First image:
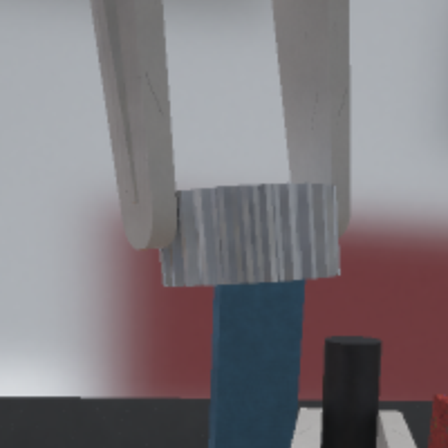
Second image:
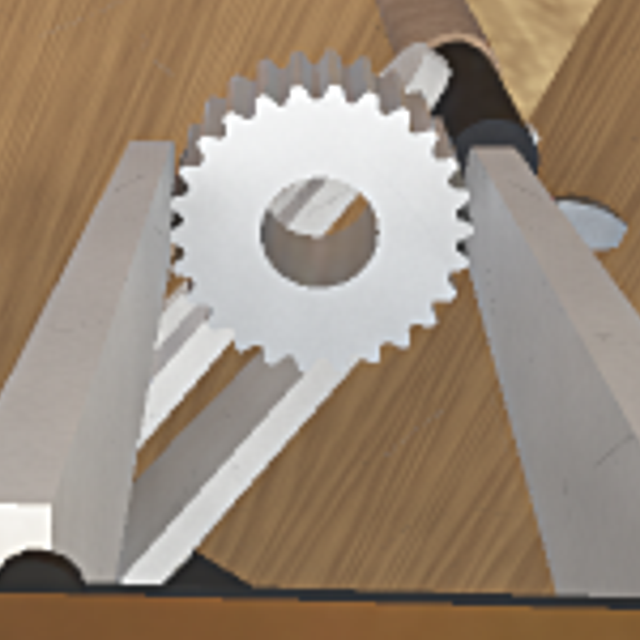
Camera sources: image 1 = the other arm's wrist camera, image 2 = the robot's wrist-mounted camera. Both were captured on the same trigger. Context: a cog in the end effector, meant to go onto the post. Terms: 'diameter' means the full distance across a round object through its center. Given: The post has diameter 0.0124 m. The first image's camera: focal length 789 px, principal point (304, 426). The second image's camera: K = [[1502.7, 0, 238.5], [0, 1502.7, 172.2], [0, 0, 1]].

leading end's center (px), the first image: (252, 279)
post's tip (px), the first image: (353, 339)
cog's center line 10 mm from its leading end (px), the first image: (248, 227)
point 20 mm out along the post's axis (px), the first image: (357, 244)
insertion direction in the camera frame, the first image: [-0.03, 0.97, 0.25]
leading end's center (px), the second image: (317, 185)
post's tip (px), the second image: (492, 163)
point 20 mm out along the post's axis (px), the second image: (521, 227)
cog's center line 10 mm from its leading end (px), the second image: (318, 213)
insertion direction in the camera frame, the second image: [-0.02, -0.39, 0.92]
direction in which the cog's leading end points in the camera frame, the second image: [0.03, -0.32, 0.95]
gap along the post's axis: 12.9 mm
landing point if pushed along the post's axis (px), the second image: (310, 146)
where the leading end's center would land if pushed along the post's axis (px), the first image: (251, 345)
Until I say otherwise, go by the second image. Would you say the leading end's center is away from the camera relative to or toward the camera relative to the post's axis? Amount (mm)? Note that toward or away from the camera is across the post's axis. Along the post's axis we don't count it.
10.1 mm toward
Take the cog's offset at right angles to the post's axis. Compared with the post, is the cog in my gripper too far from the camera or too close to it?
It's too close to the camera.
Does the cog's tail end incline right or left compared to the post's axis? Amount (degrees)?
1° left
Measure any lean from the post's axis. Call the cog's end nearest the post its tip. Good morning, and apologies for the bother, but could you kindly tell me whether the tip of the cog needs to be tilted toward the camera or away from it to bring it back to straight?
Toward
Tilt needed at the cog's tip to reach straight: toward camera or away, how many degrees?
Toward, 5°
